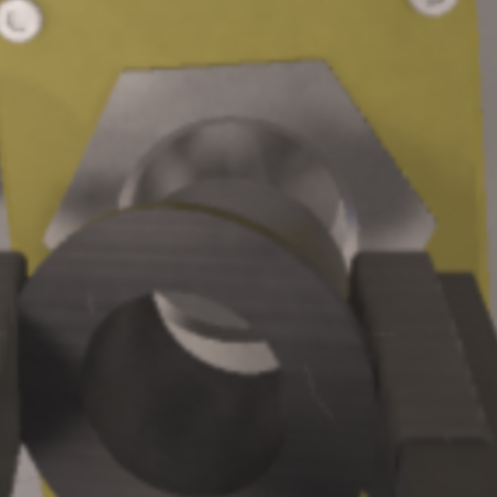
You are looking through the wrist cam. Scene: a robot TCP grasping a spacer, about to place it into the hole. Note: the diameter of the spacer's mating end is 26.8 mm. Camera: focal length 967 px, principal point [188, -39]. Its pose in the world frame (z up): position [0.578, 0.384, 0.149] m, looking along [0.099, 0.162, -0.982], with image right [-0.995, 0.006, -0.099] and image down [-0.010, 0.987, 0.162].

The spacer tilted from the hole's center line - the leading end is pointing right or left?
Right
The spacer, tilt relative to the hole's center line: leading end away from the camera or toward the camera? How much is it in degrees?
Away, 2°
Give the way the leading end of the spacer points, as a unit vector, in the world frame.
[-0.17, 0.05, -0.98]
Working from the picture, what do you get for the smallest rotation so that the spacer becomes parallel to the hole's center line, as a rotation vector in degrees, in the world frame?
[-3, -10, 0]
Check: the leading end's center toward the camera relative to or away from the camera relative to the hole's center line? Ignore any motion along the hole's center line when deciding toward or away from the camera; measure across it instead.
Away
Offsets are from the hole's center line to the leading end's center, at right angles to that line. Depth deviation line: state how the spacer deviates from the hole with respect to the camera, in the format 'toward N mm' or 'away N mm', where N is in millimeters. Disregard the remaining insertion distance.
away 2 mm
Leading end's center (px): [236, 289]
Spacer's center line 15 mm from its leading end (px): [203, 353]
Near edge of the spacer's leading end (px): [249, 179]
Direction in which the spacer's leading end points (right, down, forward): [0.27, -0.11, 0.96]
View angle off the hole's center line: 25°
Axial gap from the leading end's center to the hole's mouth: 10 mm
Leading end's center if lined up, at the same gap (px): [231, 270]
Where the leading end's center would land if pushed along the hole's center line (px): [240, 249]
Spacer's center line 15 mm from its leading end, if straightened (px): [229, 362]
